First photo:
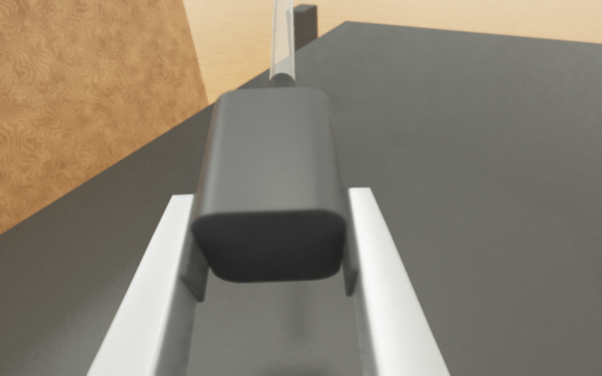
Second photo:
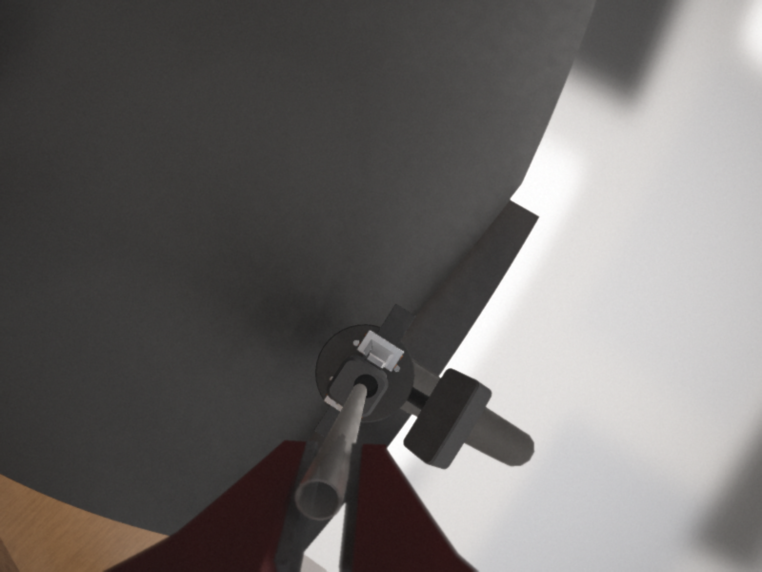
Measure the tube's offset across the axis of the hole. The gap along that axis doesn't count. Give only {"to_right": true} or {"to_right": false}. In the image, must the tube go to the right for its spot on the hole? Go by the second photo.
{"to_right": true}
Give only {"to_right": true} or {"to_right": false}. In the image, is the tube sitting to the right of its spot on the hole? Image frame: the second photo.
{"to_right": false}
